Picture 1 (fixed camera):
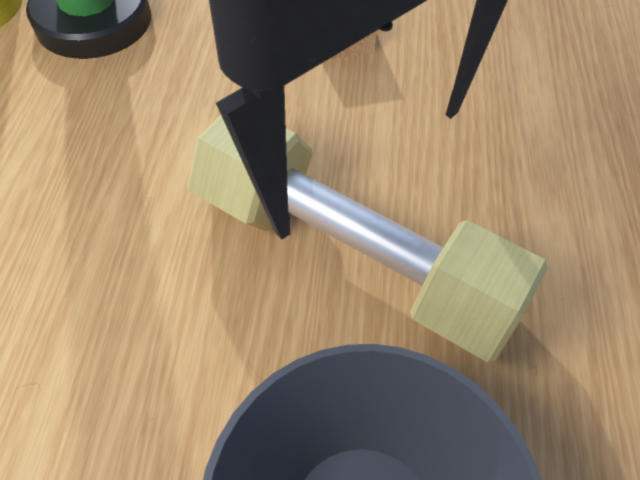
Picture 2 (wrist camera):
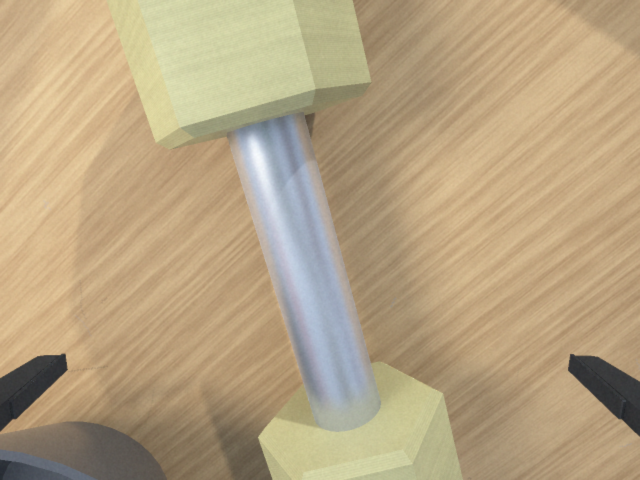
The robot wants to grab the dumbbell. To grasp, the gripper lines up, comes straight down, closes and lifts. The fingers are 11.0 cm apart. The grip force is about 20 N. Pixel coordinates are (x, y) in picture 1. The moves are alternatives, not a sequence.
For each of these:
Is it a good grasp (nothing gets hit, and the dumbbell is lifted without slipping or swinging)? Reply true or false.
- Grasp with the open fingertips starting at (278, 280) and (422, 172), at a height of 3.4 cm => false
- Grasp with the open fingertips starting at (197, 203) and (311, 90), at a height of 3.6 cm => false
